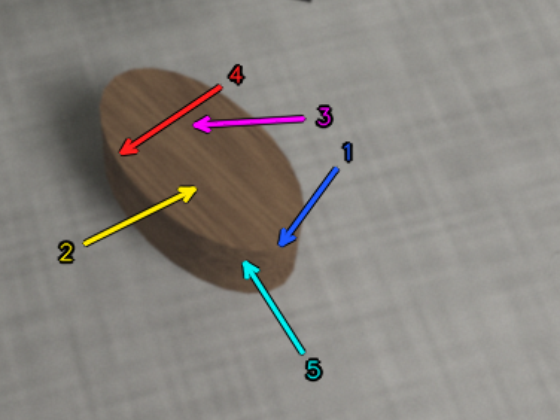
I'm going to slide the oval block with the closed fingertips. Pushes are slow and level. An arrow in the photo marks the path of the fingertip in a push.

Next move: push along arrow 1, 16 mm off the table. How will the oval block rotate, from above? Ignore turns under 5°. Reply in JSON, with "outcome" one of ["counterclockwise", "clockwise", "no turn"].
{"outcome": "clockwise"}
